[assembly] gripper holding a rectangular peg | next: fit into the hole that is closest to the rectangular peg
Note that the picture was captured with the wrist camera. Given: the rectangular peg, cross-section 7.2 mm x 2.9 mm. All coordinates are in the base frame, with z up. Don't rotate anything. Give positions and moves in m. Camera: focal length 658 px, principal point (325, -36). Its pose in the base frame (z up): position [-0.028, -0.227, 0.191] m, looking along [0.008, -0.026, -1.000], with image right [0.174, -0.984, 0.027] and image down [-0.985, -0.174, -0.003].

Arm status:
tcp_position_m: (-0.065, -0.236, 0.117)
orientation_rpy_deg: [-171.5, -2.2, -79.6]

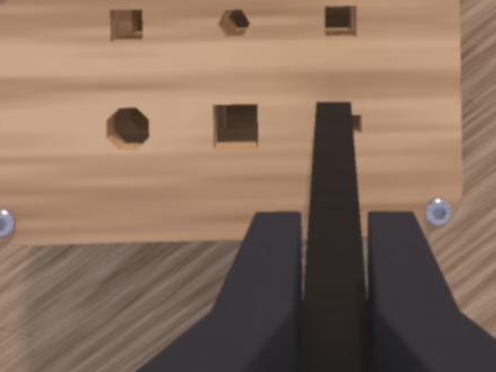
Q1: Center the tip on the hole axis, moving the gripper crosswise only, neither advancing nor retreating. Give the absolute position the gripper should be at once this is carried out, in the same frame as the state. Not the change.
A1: (-0.069, -0.239, 0.117)
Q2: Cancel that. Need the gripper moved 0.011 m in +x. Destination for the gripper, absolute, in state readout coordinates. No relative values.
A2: (-0.054, -0.236, 0.117)
